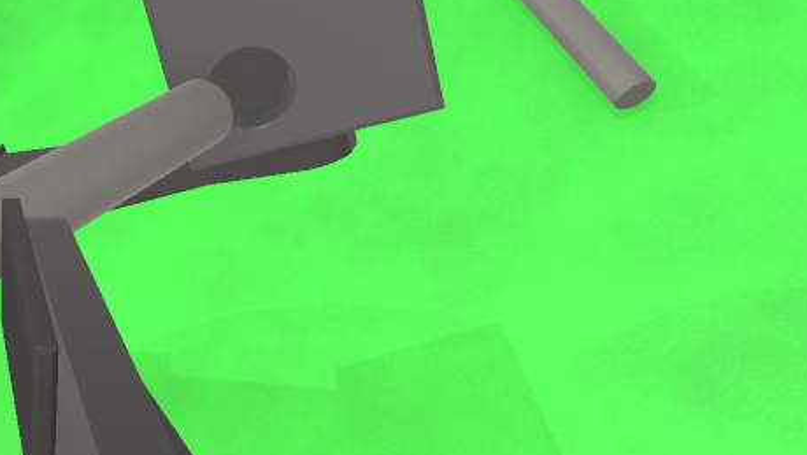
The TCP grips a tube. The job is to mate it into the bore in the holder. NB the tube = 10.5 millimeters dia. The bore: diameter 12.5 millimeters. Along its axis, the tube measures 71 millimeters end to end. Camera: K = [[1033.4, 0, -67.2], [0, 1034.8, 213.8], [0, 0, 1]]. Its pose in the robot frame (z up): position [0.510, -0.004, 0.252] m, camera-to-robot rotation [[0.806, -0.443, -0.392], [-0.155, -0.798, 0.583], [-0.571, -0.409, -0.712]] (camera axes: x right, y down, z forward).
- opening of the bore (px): (250, 88)
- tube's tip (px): (200, 112)
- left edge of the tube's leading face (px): (170, 112)
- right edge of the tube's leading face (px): (232, 113)
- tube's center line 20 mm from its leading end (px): (132, 151)
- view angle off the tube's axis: 31.7 degrees
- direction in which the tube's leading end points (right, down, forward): [0.65, -0.34, 0.68]
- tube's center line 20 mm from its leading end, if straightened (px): (201, 156)
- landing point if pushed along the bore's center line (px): (200, 107)
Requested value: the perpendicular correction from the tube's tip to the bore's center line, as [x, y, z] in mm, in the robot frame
[7.8, -0.7, -0.9]
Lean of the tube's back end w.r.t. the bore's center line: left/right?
left
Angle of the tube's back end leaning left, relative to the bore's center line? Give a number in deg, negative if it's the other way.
27.4
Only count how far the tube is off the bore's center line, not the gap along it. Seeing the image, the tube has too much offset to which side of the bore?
The left
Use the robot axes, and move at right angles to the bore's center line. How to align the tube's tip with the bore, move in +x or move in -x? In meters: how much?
0.0078 m +x
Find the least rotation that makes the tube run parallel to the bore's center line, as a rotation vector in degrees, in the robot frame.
[13, 15, 19]
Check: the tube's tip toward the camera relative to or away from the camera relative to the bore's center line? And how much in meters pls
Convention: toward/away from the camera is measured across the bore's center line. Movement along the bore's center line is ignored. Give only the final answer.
0.0020 m away
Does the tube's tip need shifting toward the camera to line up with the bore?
yes
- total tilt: 27.6 degrees
